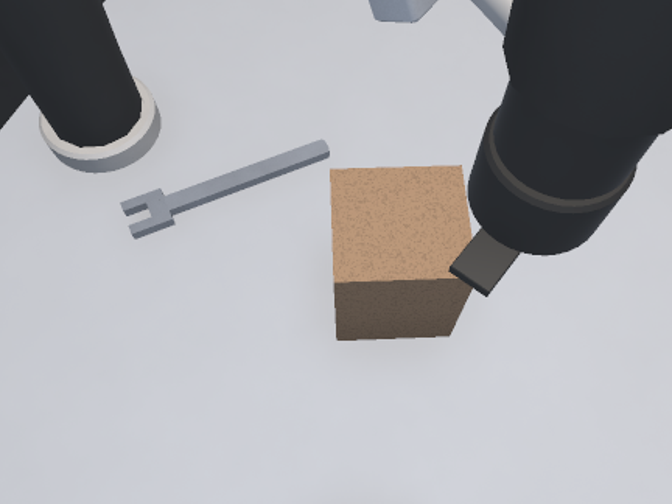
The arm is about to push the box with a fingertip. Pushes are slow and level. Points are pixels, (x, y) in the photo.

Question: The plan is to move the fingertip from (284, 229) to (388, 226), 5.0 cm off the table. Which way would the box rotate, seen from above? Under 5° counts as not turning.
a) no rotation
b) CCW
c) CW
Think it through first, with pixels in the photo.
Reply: In the photo, it goes mostly right.
The center of mass is at (394, 259).
The push's line passes above the center of mass.
Pushing right, above the center of mass, turns it clockwise.
Answer: c
